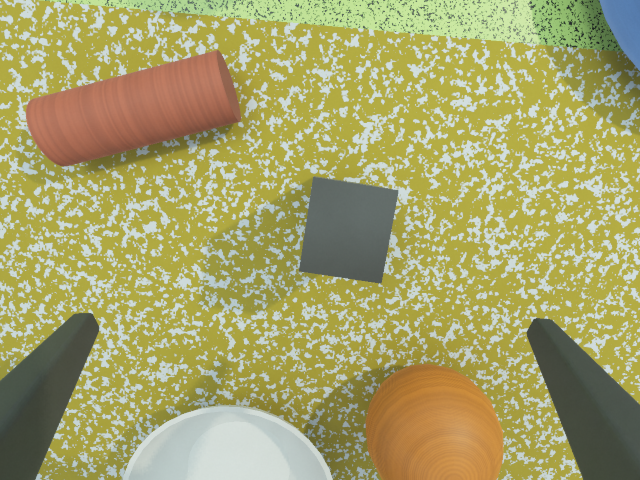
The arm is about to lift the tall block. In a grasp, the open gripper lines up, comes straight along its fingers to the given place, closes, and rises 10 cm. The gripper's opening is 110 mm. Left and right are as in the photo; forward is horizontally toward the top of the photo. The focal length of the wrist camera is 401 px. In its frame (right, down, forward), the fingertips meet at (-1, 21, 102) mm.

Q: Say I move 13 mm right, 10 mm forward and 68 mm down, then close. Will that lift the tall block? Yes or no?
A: Yes
